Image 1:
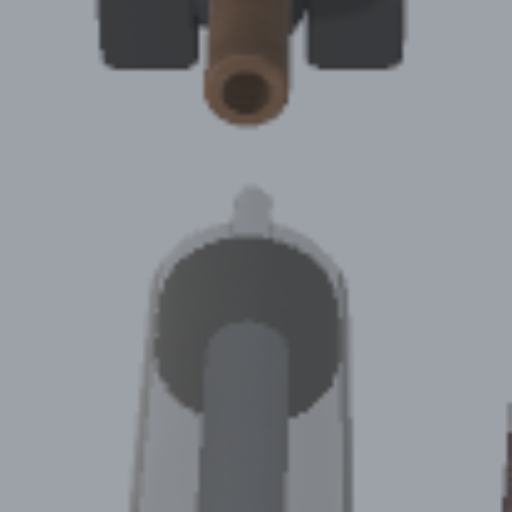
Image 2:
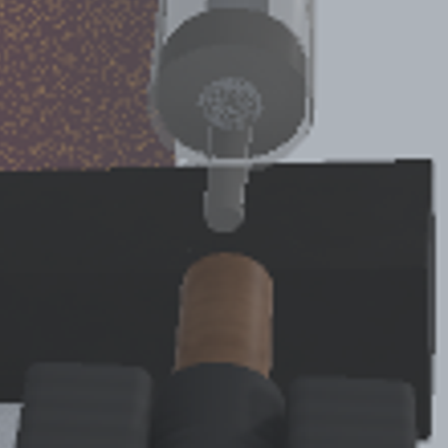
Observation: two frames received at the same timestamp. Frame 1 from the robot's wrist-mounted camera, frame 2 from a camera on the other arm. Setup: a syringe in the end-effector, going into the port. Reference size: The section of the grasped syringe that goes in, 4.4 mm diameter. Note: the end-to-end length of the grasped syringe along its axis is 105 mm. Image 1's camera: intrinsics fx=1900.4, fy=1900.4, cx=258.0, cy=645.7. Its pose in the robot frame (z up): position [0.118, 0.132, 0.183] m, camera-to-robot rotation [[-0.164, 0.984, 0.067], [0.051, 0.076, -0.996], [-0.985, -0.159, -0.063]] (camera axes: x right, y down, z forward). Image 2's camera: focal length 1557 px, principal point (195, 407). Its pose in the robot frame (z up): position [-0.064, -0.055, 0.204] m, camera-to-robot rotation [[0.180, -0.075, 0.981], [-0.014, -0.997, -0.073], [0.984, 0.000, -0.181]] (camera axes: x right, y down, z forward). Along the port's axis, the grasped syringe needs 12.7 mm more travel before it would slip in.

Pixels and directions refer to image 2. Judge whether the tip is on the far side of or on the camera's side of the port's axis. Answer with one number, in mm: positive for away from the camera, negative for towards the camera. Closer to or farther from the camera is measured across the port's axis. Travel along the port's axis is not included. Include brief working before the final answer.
Image 2: tip at (223, 219), port at (227, 284)
Image 1: tip at (252, 203), port at (246, 93)
Let g be the gap along the axis, d the offset away from image 2's camera, and s the offset to the right in image 2
s ≈ -0.8 mm
In image 2 it looks 6.3 mm out along the axis: 0.68 g - 0.74 d = 6.3
In image 1 it looks 9.8 mm out along the axis: 0.58 g + 0.82 d + 0.05 s = 9.8
Solving: g = 12.6 mm, d = 3.1 mm
So: +3.1
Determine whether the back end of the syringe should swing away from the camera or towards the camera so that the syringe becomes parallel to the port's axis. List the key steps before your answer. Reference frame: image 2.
Tip at (223, 219)
30 mm back along its center line: (236, 25)
If it were straight, that would be at (236, 45)
The difference has a component of 20.3 px towards the camera
At about 7.68 px/mm, that's 20.3 / 7.68 = 2.6 mm
Its back end leans asin(2.6 / 30) = 5° that way, so its tip points away from the camera
So: away
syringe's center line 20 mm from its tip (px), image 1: (247, 333)
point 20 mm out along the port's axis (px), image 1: (240, 226)
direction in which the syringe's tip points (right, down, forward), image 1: [0.02, -0.72, 0.69]
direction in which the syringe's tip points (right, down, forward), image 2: [-0.06, 0.79, -0.61]
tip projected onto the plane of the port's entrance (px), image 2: (217, 308)
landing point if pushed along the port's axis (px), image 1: (255, 120)
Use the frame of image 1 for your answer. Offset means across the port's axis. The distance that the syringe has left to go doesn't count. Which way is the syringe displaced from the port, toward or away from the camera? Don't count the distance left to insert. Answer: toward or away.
away
